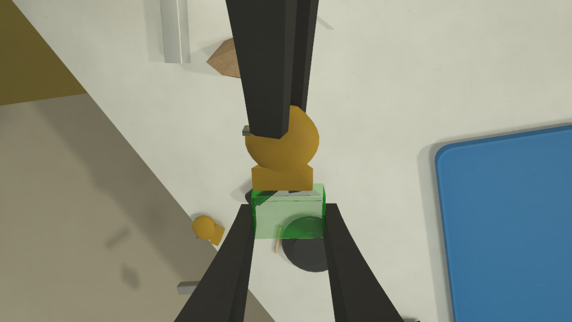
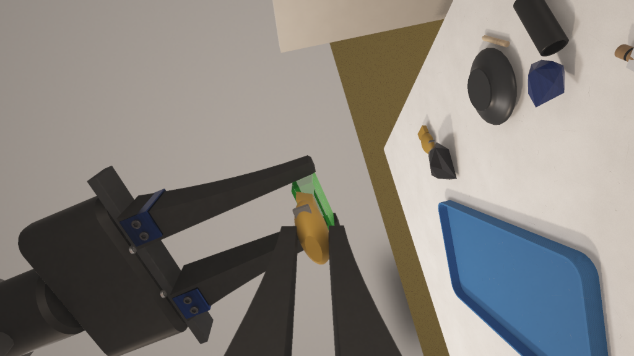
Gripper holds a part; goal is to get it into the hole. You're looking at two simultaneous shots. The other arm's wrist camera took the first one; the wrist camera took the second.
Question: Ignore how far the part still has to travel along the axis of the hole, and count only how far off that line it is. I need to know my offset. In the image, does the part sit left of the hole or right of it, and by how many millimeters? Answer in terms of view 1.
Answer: Left of it, 2.6 mm

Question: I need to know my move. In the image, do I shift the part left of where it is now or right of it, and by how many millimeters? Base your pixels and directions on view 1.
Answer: Right of it, 2.6 mm

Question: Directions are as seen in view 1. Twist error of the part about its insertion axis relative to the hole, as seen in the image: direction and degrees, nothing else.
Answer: clockwise 2°
